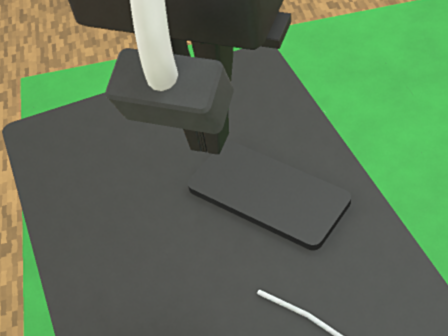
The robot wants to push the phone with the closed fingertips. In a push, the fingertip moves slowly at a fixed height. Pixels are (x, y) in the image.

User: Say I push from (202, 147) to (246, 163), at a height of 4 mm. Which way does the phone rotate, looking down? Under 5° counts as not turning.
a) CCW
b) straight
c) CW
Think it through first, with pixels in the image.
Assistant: In the image, it goes mostly right.
The center of mass is at (268, 192).
The push's line passes above the center of mass.
Pushing right, above the center of mass, turns it clockwise.
Answer: c
